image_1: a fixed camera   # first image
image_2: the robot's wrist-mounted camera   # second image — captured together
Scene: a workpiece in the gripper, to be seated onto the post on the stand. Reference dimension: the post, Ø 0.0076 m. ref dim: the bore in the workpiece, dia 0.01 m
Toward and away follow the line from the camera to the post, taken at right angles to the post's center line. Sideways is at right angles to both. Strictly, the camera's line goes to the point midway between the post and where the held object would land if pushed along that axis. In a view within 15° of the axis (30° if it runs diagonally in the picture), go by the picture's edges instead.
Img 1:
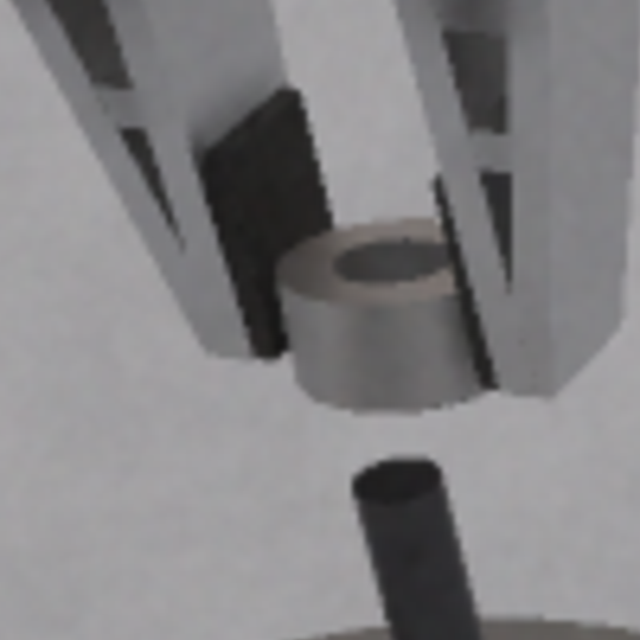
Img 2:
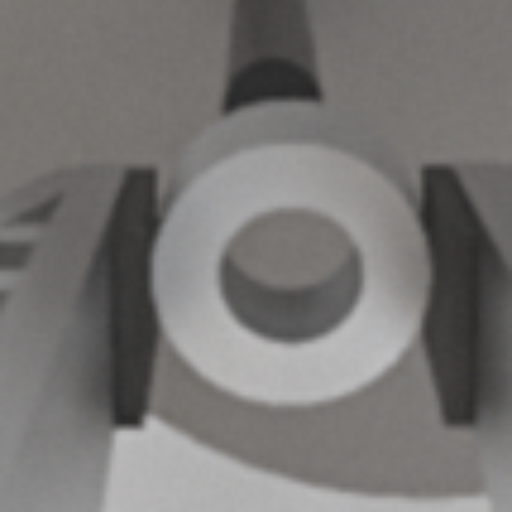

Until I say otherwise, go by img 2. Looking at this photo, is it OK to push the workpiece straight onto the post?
No. Tilt the workpiece's rear end 7° toward the top of the picture, pivoting on its leading end. Move the workpiece 1.1 mm to the left and 7.2 mm toward the top of the picture. Then push it straight on.
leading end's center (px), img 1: (410, 369)
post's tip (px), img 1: (396, 479)
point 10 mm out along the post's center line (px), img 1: (370, 377)
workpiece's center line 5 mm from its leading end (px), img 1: (401, 314)
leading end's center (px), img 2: (289, 224)
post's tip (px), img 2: (273, 108)
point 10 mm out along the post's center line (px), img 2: (274, 134)
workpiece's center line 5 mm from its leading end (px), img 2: (290, 250)
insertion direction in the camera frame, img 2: [0.00, -0.17, 0.99]
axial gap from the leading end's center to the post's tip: 6.4 mm
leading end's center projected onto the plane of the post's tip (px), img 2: (288, 203)
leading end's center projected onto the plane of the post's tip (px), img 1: (427, 434)
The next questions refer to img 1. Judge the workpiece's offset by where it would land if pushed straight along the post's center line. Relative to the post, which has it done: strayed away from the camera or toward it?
away
